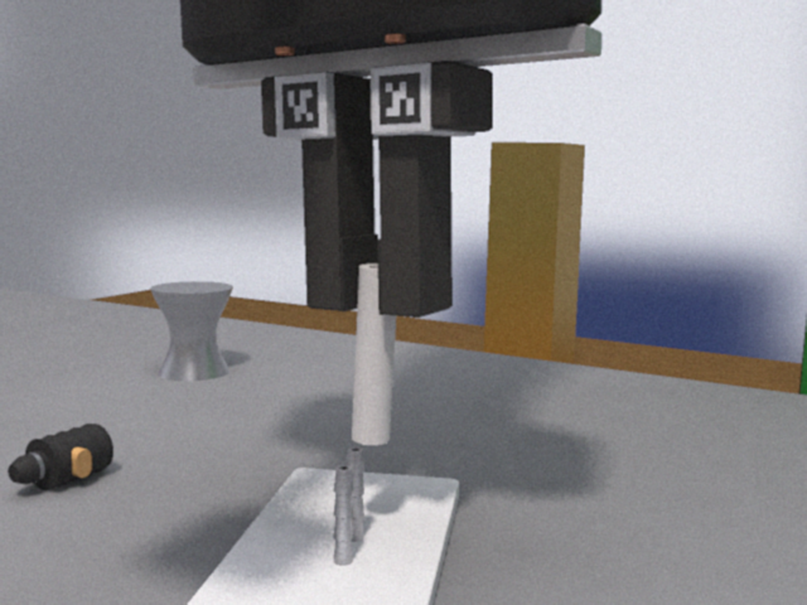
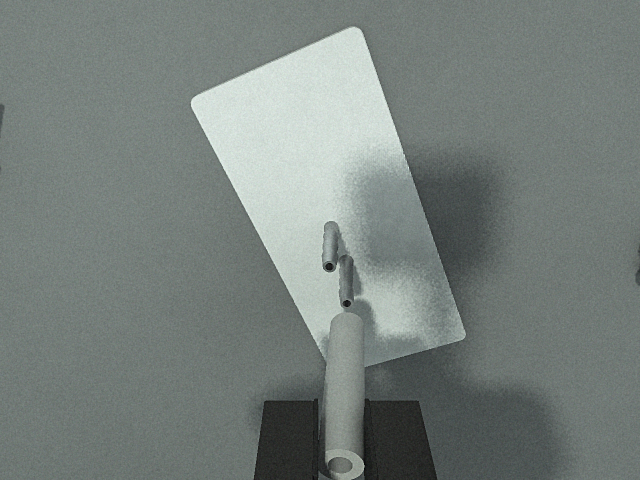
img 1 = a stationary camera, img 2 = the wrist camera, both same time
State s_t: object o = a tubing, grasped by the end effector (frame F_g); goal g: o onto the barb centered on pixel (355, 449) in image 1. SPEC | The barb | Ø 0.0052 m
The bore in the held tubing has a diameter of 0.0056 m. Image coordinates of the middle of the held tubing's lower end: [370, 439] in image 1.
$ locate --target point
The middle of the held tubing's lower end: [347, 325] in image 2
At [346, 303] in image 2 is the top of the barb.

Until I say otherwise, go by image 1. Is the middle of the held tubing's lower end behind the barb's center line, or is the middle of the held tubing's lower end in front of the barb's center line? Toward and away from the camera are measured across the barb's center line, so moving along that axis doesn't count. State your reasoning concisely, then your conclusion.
Image 1: leading end at [370, 439], barb at [355, 449]
Image 2: leading end at [347, 325], barb at [346, 303]
Let g be the gap along the axis, d the offset away from image 1's camera, and s the offset to the right in image 1
s ≈ 4.2 mm
In image 1 it looks 3.0 mm out along the axis: 0.94 g + 0.33 d = 3.0
In image 2 it looks 0.1 mm across the axis (right is positive): 0.53 d - 0.85 s = 0.1
Solving: g = 0.8 mm, d = 6.9 mm
=> behind
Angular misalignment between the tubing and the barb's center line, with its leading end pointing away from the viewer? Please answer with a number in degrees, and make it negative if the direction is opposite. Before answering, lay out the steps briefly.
If it were straight, the tubing would be seen about 71° from end-on
It's seen about 70° from end-on
Its rear end leans 71 - 70 = 1° toward the viewer, so its leading end points away from the viewer
=> 1
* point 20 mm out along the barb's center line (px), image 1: [356, 380]
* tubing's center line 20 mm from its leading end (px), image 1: [373, 371]
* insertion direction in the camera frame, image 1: [-0.02, 0.99, 0.16]
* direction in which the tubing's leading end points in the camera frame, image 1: [-0.06, 0.98, 0.18]
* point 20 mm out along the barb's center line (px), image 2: [347, 346]
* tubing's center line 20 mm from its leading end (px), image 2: [345, 370]
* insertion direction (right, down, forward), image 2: [0.04, -0.47, 0.88]
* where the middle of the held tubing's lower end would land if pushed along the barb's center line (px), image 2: [347, 324]
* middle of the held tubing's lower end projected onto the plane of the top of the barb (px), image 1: [370, 441]
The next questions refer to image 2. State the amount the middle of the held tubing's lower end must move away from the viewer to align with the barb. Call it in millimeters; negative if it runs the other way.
-8.1
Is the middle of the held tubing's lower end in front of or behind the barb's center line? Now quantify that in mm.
8.1 mm behind
